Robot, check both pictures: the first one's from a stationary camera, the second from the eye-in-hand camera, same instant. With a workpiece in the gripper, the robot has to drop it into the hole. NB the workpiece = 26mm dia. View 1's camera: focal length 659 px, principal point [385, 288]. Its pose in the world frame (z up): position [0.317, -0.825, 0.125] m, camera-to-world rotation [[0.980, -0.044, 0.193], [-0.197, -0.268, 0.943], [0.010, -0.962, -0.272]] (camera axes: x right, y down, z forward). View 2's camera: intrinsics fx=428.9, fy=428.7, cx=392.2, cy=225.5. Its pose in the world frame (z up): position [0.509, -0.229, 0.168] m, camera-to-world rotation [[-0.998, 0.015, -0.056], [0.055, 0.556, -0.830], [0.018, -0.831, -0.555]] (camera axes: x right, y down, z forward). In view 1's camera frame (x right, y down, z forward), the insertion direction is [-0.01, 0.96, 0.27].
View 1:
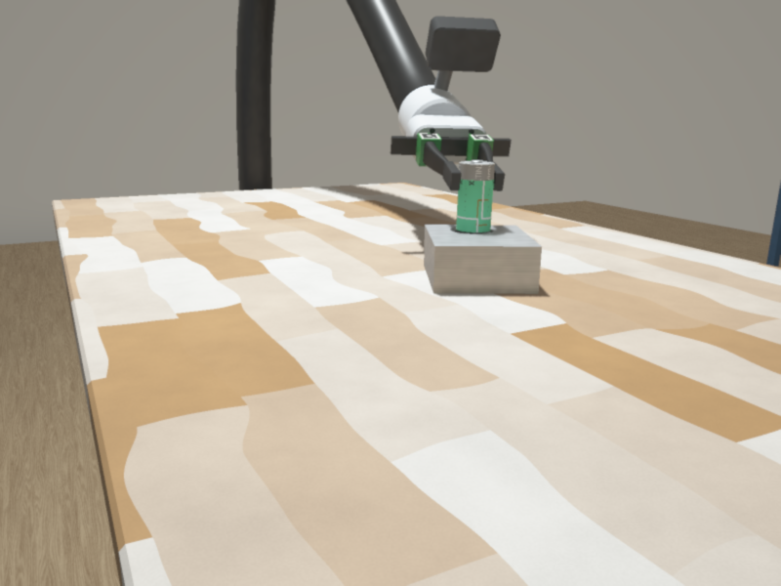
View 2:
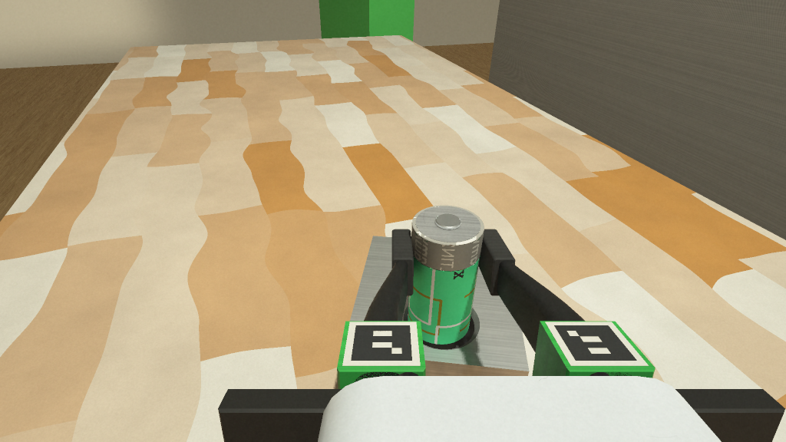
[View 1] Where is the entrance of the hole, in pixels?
[471, 230]
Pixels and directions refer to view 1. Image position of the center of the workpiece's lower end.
[473, 229]
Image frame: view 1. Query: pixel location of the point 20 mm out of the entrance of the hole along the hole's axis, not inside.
[473, 203]
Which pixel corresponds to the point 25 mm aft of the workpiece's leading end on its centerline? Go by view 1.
[475, 196]
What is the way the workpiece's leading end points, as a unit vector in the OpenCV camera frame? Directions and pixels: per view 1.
[-0.02, 0.96, 0.27]
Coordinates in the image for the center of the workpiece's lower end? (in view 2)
[438, 321]
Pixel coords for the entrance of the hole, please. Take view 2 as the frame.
[441, 319]
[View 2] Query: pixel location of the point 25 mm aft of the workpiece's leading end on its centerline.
[442, 276]
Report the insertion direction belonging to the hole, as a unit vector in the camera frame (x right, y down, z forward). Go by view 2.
[-0.02, 0.83, 0.56]
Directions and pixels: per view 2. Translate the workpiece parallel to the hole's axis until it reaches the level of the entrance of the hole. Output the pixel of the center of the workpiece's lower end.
[438, 321]
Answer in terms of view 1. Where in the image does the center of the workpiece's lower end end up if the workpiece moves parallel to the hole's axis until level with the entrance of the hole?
[473, 229]
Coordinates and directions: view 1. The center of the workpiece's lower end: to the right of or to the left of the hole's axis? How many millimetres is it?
1.0 mm right
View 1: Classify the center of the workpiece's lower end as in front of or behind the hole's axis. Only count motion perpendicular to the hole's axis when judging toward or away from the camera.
Behind
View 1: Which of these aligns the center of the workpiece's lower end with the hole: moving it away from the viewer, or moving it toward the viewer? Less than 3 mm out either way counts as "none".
none
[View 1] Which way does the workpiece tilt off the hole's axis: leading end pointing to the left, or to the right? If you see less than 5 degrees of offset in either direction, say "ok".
ok
